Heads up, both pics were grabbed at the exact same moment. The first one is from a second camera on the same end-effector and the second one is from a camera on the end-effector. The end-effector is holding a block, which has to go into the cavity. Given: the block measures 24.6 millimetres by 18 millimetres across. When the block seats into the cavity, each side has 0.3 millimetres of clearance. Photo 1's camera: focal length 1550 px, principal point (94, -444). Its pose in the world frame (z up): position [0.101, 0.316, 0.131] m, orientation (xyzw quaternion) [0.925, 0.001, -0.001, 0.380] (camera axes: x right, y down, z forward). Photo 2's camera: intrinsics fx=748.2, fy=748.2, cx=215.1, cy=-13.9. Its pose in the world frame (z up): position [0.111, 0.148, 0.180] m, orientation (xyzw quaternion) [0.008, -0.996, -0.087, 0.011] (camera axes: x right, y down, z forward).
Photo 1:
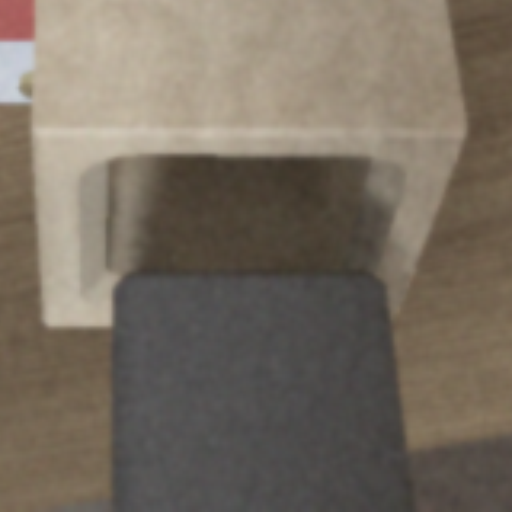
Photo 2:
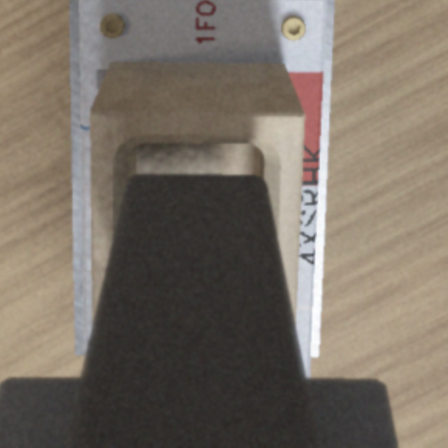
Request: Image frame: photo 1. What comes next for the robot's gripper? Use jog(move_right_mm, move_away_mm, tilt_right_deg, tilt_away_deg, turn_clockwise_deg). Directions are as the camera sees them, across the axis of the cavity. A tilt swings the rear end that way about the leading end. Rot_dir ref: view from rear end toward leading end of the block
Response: jog(0.0, 0.1, 0, 0, 0)
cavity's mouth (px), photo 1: (233, 241)
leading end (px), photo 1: (238, 331)
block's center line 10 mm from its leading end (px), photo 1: (248, 492)
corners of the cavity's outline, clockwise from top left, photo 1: (107, 167), (382, 167), (340, 305), (105, 304)
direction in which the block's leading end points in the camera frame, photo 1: [0.00, -0.71, 0.71]
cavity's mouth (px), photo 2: (195, 236)
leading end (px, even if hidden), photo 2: (195, 261)
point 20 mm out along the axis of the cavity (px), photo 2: (195, 327)
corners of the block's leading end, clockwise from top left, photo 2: (131, 176), (262, 177), (257, 343), (131, 342)
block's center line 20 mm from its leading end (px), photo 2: (194, 365)
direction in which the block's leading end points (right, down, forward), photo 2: [-0.02, -0.17, 0.99]
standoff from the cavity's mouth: 6.3 mm
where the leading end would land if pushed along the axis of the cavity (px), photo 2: (195, 237)
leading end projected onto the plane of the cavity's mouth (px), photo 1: (233, 240)
